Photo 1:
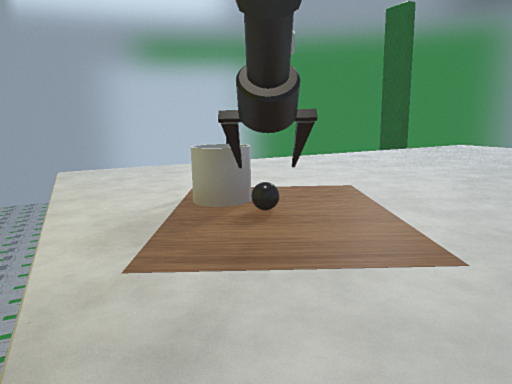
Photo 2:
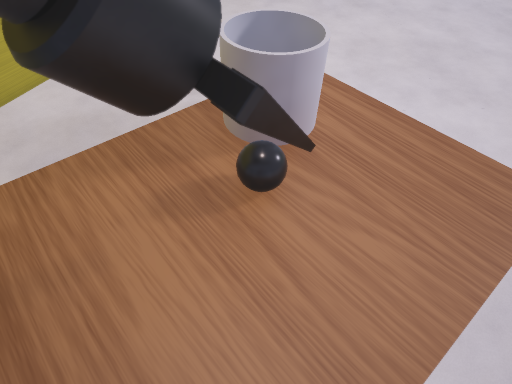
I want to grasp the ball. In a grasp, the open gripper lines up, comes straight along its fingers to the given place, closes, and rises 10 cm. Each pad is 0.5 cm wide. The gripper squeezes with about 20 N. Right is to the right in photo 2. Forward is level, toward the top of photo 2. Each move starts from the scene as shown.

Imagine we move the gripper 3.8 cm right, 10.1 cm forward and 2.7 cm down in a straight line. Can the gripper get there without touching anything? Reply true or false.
false

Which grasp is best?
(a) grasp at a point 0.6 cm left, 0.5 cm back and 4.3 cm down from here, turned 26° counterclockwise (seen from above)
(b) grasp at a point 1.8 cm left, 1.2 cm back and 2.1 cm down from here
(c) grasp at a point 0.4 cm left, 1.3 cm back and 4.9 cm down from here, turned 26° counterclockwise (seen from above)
(a)

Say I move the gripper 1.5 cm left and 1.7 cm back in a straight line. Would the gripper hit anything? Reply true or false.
false
